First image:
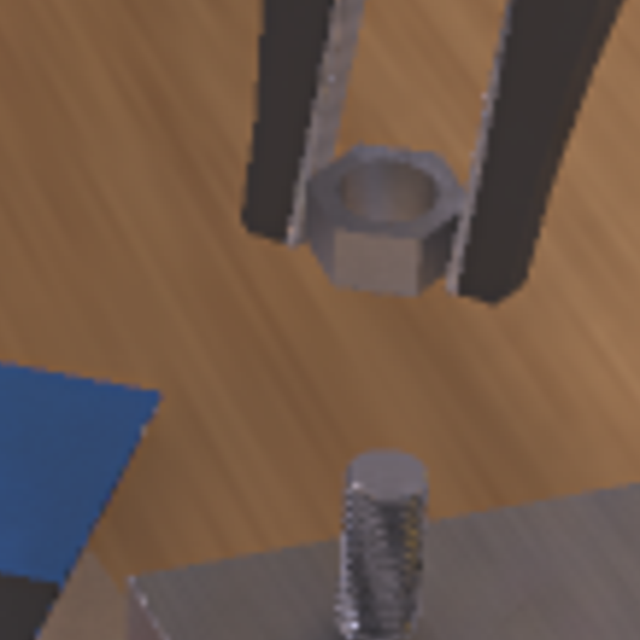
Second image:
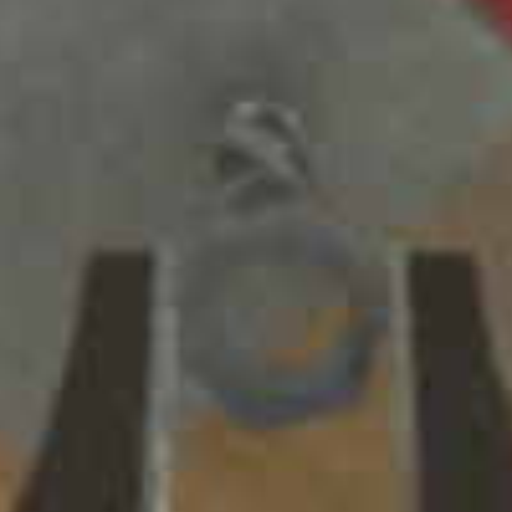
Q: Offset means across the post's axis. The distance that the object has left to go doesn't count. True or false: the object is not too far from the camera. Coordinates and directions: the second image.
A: True
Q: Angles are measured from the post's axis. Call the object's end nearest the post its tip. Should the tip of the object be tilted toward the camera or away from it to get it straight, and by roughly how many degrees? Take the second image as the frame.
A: Toward the camera, 6°
